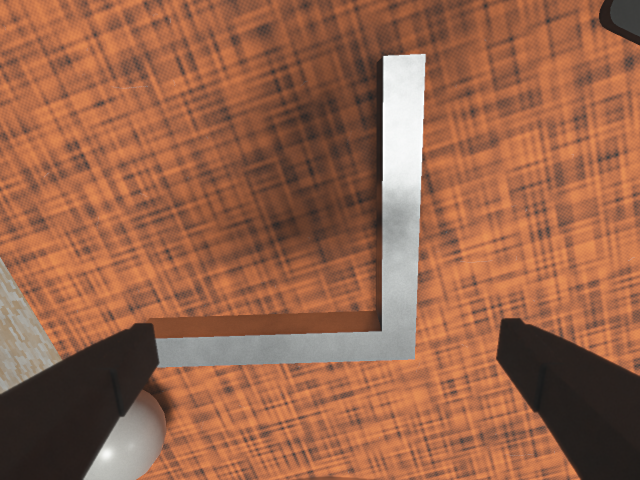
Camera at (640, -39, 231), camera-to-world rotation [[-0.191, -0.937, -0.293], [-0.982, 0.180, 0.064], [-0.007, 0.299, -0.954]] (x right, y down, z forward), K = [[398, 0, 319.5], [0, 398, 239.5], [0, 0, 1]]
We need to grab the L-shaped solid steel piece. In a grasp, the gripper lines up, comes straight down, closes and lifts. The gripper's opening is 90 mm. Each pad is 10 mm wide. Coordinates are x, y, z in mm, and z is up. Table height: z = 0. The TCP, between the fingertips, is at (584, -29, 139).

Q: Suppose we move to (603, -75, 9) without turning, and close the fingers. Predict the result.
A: It swings in the fingers, since they grip too far from its center of mass.

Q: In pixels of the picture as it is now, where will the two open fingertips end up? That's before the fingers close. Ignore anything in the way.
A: (318, 172) and (481, 169)

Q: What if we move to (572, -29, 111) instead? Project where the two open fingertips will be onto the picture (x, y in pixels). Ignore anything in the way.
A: (200, 327) and (465, 324)

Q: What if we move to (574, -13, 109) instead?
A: (156, 329) and (415, 325)
